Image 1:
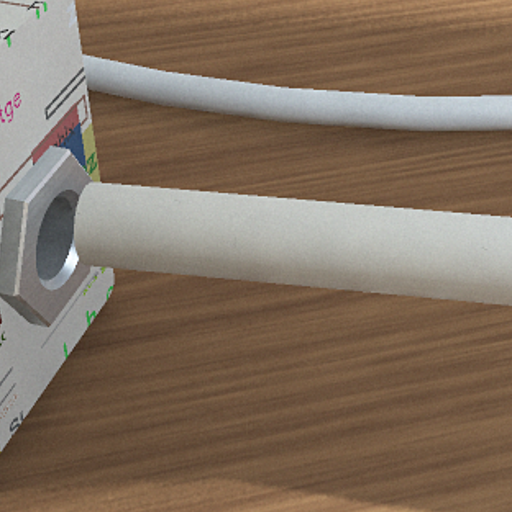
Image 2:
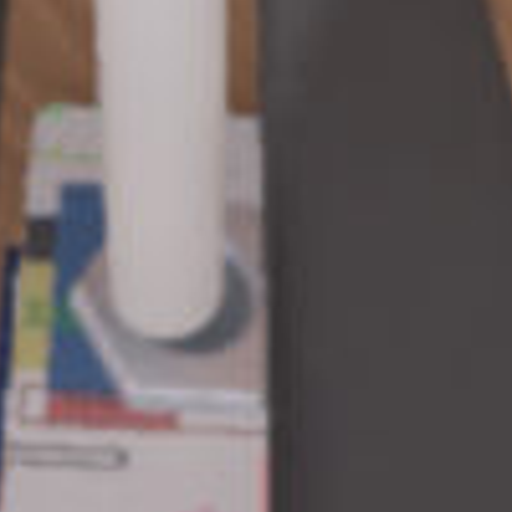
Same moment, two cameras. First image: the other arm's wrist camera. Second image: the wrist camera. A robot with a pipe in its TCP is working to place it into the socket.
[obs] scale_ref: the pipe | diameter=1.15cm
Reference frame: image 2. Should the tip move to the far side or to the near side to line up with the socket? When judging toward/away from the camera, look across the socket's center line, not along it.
Far side
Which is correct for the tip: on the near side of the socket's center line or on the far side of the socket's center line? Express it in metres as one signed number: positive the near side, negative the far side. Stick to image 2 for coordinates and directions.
0.002
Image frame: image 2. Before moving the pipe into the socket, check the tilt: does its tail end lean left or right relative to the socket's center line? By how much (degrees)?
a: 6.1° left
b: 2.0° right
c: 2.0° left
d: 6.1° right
a
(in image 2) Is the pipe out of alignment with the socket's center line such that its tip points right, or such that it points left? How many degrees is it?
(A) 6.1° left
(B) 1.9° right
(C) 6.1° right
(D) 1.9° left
C
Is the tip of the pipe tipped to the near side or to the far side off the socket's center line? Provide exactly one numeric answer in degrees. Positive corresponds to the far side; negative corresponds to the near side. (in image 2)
3.1
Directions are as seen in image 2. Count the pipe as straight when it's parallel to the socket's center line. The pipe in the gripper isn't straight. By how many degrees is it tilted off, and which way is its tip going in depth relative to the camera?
3.1°, tip away from the camera
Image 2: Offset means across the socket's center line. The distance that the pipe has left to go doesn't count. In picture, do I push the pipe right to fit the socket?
Yes
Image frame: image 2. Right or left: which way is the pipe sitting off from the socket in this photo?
left
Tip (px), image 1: [90, 223]
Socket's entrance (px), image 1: [61, 239]
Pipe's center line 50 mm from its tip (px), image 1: [453, 256]
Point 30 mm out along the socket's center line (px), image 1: [269, 282]
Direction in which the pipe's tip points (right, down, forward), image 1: [-0.98, -0.09, 0.15]
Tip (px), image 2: [166, 282]
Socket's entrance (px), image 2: [195, 291]
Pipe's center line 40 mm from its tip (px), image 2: [160, 26]
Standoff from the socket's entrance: 0.003 m
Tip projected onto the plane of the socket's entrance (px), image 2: [164, 299]
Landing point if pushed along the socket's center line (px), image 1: [70, 220]
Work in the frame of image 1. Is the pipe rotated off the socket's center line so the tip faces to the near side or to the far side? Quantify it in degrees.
Near side, 3.5°
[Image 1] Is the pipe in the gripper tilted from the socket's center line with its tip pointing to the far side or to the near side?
Near side
